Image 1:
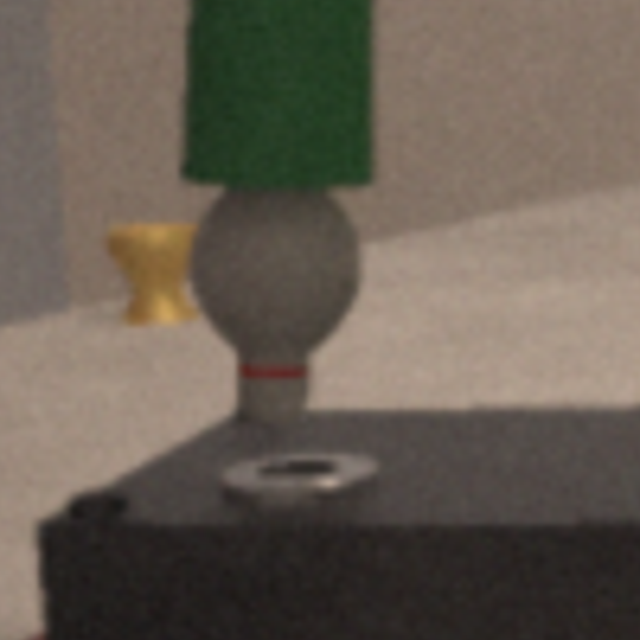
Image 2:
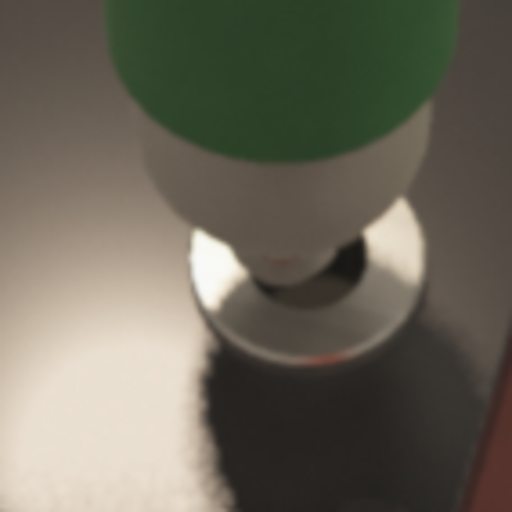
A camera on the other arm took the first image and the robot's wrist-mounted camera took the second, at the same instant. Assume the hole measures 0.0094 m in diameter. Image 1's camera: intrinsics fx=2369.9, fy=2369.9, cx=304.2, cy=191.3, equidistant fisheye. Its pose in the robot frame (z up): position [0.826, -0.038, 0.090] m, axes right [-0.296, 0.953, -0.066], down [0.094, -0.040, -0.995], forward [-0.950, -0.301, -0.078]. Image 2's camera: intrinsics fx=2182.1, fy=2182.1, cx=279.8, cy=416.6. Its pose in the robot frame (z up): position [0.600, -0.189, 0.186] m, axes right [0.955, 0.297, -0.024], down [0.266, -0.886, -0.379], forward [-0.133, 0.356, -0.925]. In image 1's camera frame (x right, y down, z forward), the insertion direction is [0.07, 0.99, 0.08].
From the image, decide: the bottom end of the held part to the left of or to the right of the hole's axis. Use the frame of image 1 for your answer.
Left

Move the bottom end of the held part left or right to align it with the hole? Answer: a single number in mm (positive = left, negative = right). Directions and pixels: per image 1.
-3

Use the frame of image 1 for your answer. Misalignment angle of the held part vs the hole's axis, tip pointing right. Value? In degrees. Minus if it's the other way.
-5

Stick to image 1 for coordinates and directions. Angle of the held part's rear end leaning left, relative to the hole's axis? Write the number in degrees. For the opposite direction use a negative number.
-5

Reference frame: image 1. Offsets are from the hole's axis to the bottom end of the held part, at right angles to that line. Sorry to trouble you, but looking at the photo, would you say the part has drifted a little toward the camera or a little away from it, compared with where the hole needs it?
away

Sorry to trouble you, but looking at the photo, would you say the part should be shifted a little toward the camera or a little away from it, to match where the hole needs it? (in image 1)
toward

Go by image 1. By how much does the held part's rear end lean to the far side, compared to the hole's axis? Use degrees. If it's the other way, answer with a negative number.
-1
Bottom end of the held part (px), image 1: (272, 417)
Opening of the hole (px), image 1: (298, 469)
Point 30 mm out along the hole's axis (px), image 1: (280, 204)
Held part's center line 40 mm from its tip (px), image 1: (279, 62)
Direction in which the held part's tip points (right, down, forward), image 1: [-0.02, 0.99, 0.10]
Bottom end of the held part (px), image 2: (281, 249)
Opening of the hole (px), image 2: (307, 253)
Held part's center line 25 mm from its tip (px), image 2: (281, 36)
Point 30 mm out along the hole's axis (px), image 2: (301, 38)
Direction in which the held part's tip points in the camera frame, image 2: [0.00, 0.46, 0.89]
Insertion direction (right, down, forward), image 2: [0.02, 0.38, 0.93]
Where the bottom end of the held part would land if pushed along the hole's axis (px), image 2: (283, 284)
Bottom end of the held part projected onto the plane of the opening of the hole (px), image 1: (275, 468)
